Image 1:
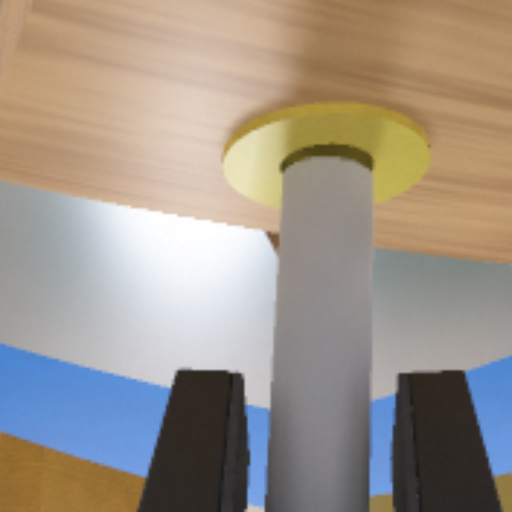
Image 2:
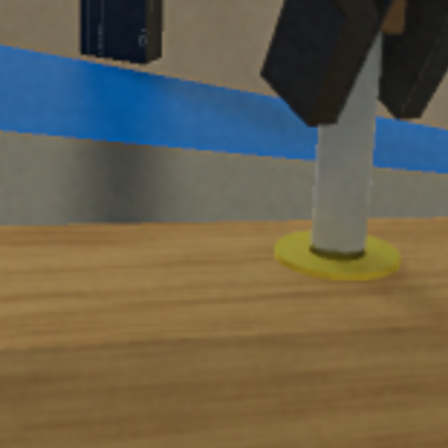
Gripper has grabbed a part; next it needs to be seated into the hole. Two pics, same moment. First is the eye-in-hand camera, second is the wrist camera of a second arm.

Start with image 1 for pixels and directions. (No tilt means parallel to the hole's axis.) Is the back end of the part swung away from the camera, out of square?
Yes

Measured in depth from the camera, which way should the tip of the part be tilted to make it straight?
Away from the camera

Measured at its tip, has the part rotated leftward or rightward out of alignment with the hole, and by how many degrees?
Rightward, 5°
